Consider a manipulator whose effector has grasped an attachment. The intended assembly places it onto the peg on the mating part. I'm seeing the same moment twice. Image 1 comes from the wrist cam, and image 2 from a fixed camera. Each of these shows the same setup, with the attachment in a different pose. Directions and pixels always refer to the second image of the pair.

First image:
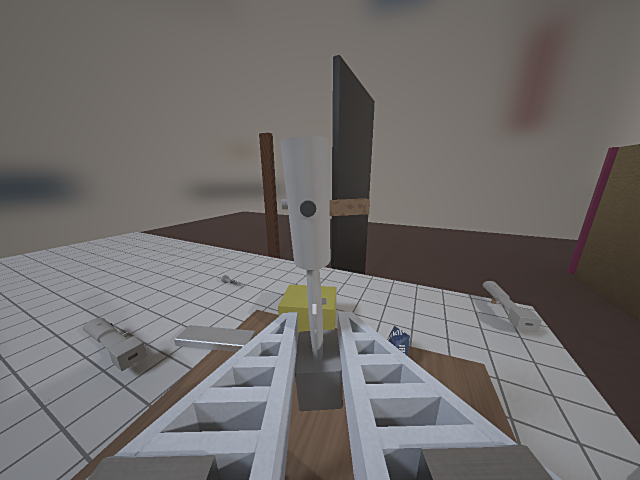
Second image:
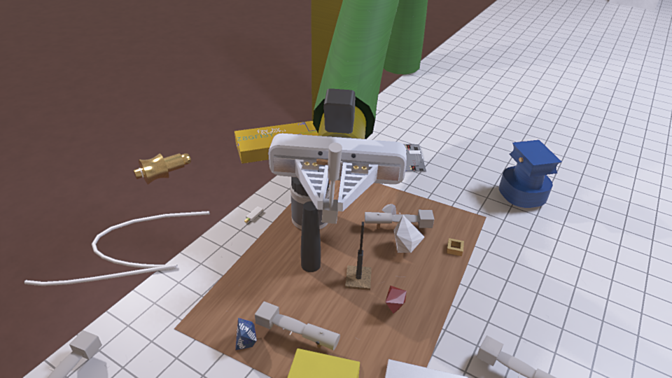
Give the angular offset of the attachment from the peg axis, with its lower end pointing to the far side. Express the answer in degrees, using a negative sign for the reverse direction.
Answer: -1
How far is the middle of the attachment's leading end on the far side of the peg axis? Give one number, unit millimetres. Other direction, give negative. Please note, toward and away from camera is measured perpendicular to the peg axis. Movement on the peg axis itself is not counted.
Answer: 2.3
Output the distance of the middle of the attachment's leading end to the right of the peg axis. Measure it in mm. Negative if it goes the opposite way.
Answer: -32.2
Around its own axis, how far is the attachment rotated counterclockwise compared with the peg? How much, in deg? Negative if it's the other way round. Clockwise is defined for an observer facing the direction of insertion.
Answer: 0
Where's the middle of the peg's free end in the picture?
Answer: (362, 223)
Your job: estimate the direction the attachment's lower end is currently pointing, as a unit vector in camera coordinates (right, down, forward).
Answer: [-0.07, 0.80, 0.60]

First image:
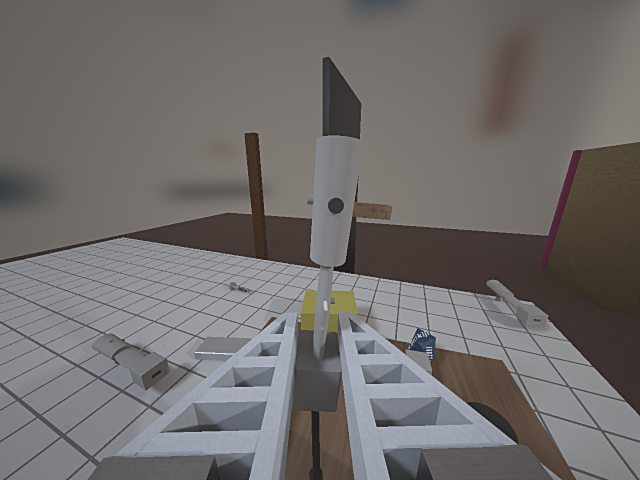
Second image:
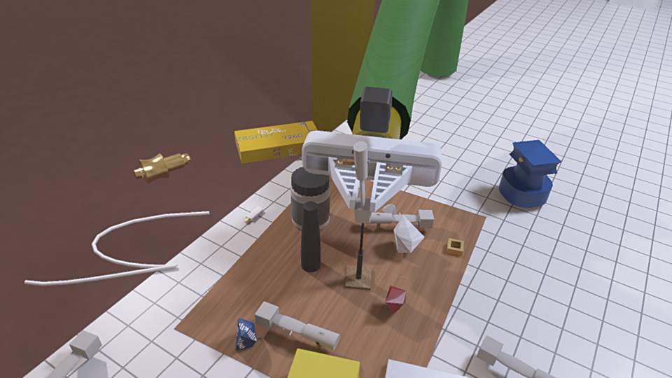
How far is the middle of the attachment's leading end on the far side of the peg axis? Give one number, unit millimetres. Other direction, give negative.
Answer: -1.3
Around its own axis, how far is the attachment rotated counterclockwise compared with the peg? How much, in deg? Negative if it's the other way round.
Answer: -4
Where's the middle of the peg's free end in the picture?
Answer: (362, 223)
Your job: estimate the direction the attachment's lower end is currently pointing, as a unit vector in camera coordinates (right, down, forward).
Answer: [0.06, 0.79, 0.61]

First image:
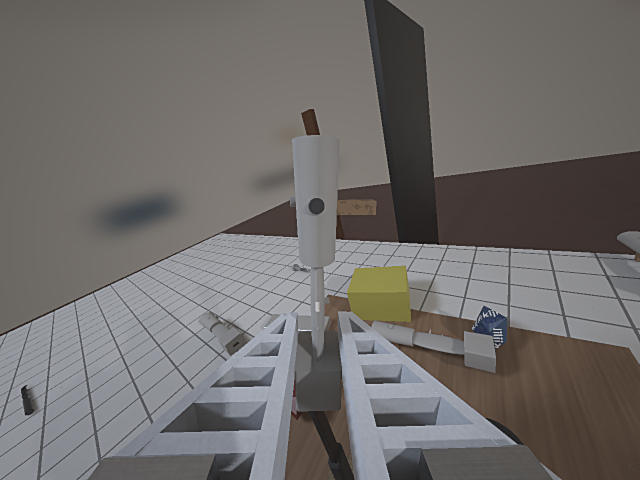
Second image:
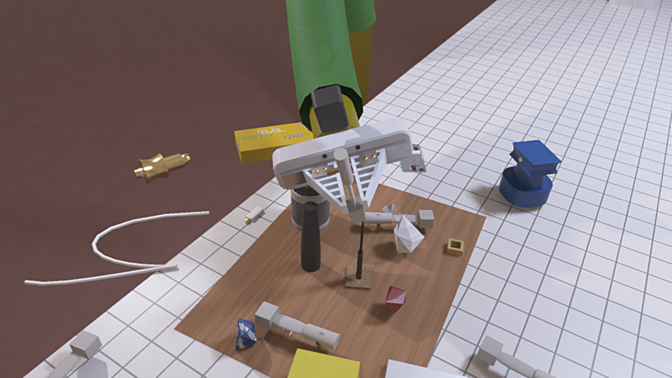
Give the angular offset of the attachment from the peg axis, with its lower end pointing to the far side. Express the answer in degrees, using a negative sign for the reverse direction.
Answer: 8
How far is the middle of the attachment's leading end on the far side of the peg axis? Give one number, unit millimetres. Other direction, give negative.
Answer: 0.9
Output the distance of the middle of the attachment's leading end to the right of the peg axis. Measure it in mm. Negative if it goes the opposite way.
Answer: -5.5
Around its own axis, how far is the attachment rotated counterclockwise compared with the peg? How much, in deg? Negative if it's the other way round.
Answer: 13
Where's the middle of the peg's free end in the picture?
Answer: (362, 223)
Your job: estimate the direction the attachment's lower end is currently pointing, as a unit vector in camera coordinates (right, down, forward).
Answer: [0.21, 0.69, 0.69]
